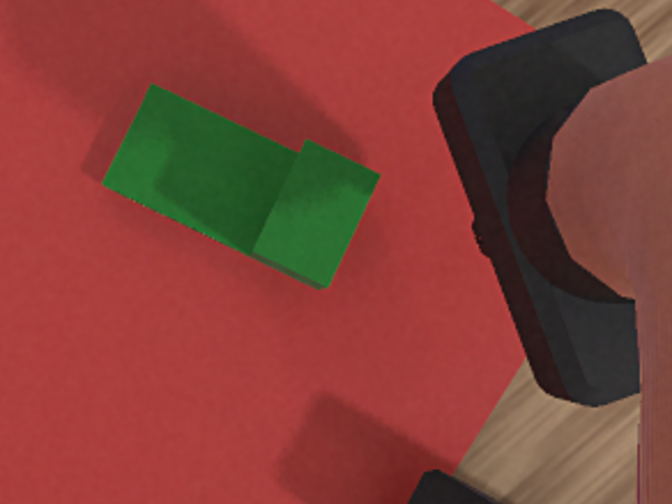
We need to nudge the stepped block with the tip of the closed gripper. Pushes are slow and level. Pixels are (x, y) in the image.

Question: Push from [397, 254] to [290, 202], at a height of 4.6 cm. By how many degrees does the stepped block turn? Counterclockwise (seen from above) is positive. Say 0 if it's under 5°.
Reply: 0
